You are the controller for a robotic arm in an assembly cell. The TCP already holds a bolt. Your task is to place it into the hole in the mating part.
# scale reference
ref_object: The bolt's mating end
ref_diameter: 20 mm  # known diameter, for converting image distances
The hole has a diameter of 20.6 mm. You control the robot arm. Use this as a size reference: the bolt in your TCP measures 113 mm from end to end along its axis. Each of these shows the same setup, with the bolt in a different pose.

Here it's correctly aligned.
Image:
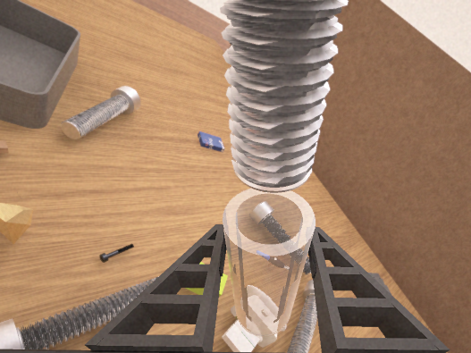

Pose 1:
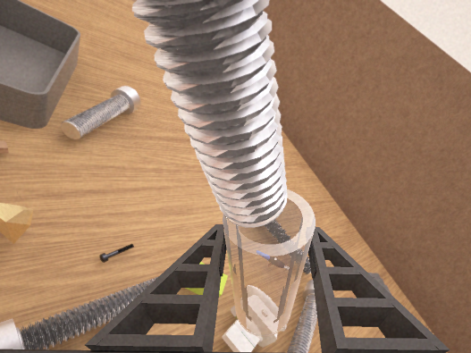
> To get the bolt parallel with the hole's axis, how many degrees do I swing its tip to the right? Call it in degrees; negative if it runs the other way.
-9

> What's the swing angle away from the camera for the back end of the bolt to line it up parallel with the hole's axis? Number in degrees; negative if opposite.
6

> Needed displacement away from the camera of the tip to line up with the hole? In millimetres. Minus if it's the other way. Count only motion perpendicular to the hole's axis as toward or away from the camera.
-1

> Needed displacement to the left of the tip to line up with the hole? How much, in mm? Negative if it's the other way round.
-5
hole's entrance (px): x=269, y=216
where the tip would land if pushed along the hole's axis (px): x=254, y=213

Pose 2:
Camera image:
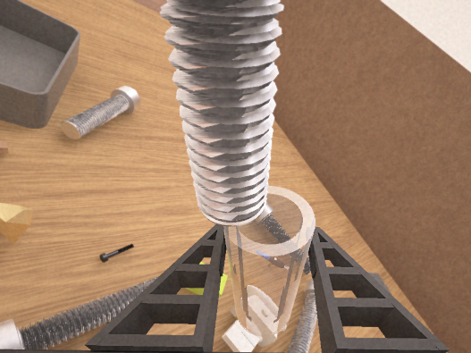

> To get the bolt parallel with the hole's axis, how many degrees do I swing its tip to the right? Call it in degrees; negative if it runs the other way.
2

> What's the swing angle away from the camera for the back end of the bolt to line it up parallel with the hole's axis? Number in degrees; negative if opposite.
0

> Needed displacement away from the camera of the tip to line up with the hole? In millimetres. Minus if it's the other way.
-2

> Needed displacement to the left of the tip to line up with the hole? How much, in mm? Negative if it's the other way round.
-11
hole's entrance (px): x=269, y=216
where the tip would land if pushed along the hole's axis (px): x=233, y=213

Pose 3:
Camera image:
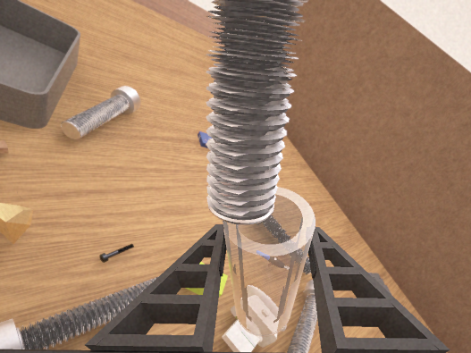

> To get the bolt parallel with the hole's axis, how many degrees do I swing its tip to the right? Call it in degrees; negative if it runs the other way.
6

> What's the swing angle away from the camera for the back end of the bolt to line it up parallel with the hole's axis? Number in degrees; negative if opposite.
-14

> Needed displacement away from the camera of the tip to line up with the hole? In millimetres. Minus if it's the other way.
-1

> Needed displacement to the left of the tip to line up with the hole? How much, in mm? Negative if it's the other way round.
-8
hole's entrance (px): x=269, y=216
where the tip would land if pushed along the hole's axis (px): x=241, y=213

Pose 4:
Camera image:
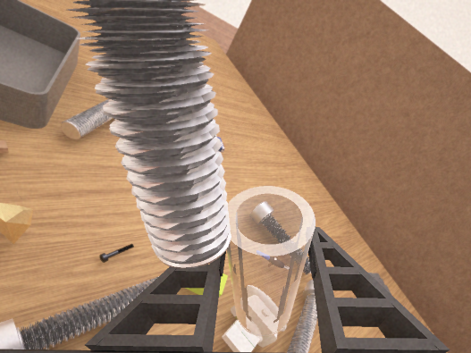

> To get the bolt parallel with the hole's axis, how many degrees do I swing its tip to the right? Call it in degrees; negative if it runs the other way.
0

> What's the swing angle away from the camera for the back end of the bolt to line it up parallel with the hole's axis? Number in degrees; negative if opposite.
-11

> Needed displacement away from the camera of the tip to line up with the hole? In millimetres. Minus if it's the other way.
9

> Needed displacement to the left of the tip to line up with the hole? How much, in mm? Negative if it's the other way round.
-22
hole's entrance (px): x=269, y=216
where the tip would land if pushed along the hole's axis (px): x=195, y=247
